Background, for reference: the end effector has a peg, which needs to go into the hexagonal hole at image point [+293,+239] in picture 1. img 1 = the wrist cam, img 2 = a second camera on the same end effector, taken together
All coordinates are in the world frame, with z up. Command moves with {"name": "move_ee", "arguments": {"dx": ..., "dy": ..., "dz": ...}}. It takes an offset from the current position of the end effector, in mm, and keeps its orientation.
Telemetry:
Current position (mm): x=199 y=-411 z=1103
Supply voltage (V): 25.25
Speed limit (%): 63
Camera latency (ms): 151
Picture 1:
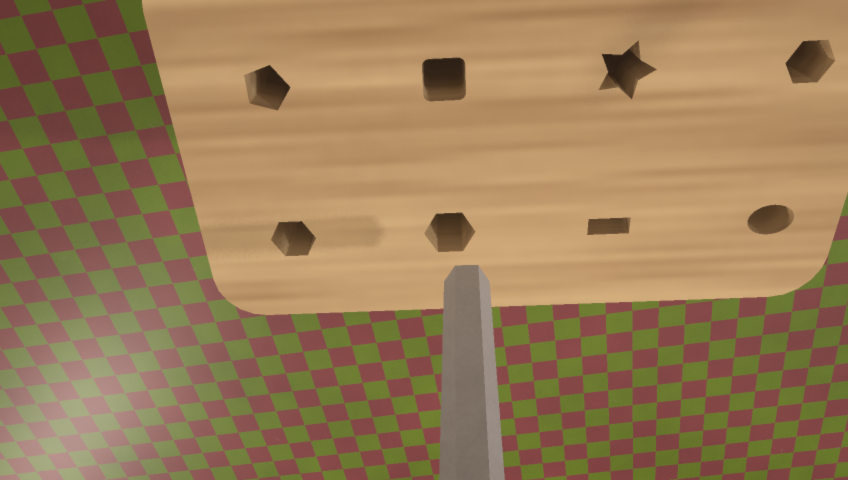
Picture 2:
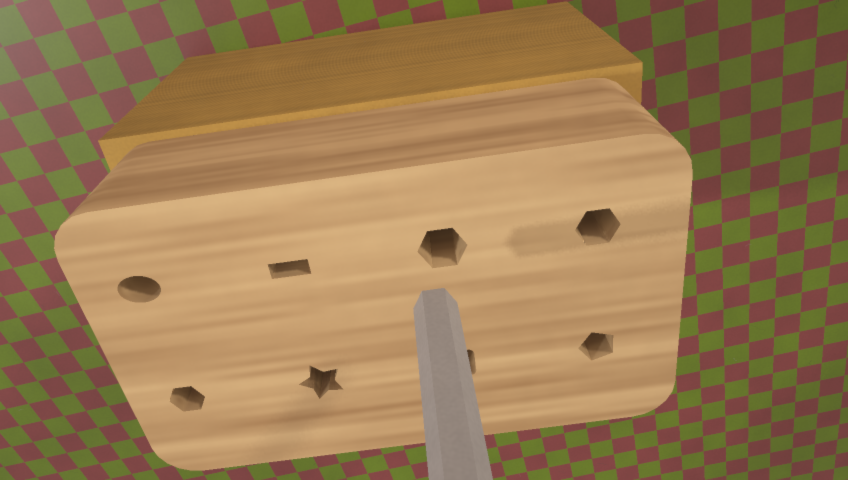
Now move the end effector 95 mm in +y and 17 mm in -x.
{"name": "move_ee", "arguments": {"dx": -17, "dy": 95, "dz": 0}}

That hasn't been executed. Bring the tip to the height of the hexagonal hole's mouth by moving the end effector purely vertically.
{"name": "move_ee", "arguments": {"dx": 0, "dy": 0, "dz": -21}}
